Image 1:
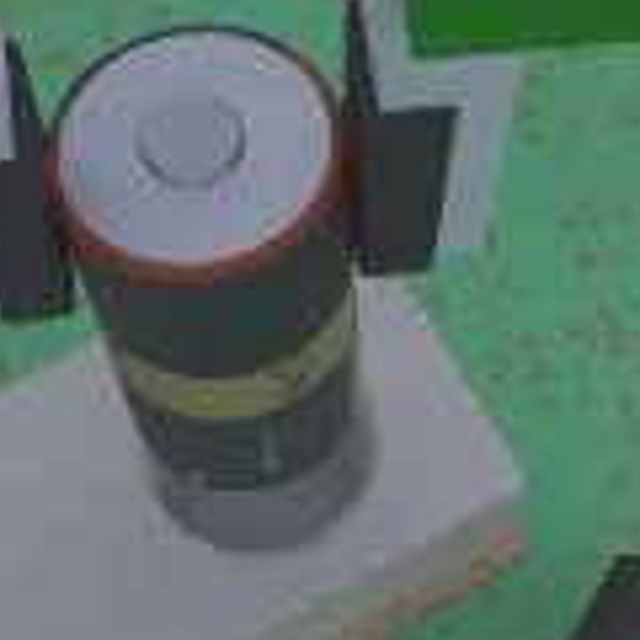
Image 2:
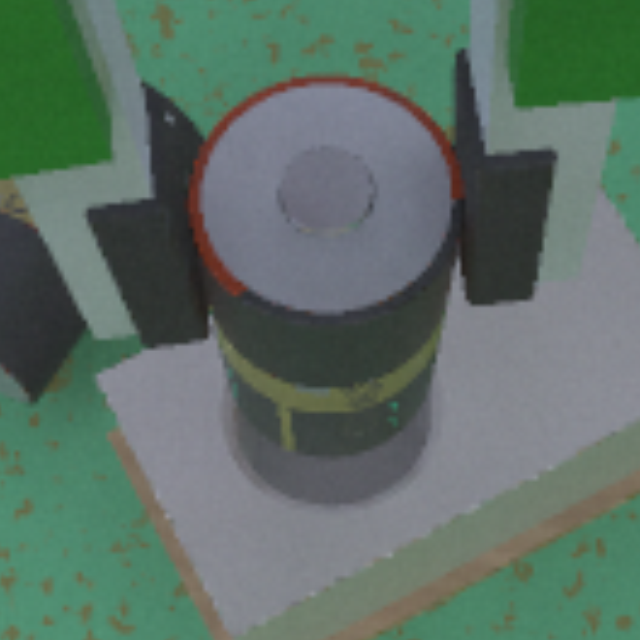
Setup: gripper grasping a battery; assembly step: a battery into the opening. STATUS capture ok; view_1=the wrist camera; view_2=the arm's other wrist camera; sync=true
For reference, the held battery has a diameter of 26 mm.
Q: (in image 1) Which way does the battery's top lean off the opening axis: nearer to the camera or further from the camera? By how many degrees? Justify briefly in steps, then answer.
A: If it were straight, the battery would be seen about 20° from end-on
It's seen about 25° from end-on
Its top leans 25 - 20 = 5° further from the camera, so its tip points nearer to the camera
=> further, 5°

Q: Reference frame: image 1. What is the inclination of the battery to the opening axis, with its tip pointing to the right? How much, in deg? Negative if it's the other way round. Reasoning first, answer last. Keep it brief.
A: Tip at (244, 384)
50 mm back along its center line: (193, 143)
If it were straight, that would be at (223, 179)
The difference has a component of 26.2 px to the left
At about 11.88 px/mm, that's 26.2 / 11.88 = 2.2 mm
Its top leans asin(2.2 / 50) = 3° that way, so its tip points to the right
=> 3

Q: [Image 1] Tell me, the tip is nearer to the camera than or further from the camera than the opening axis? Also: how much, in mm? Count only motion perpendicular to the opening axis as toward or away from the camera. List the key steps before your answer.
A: Image 1: tip at (244, 384), opening at (256, 443)
Image 2: tip at (329, 356), opening at (332, 406)
Let g be the gap along the axis, d the offset away from image 1's camera, and s the offset to the right in image 1
s ≈ -0.7 mm
In image 1 it looks 6.7 mm out along the axis: 0.31 g + 0.95 d + 0.01 s = 6.7
In image 2 it looks 6.1 mm out along the axis: 0.35 g - 0.94 d + 0.06 s = 6.1
Solving: g = 19.5 mm, d = 0.7 mm
=> further, 0.7 mm

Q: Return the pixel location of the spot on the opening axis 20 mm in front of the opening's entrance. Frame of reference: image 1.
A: (251, 387)

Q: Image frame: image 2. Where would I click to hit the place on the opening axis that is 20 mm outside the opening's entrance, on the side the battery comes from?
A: (323, 351)

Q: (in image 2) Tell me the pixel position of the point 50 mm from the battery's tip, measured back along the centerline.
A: (326, 194)

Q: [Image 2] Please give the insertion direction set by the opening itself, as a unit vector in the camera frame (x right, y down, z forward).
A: [0.05, 0.23, 0.97]

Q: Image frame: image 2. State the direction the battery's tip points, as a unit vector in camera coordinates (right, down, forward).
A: [0.00, 0.16, 0.99]

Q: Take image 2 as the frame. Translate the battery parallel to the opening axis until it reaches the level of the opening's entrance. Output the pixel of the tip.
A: (337, 410)

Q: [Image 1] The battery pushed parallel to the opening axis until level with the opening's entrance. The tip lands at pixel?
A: (250, 439)

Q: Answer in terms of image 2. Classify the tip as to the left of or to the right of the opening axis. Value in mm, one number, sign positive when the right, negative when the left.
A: 0.7
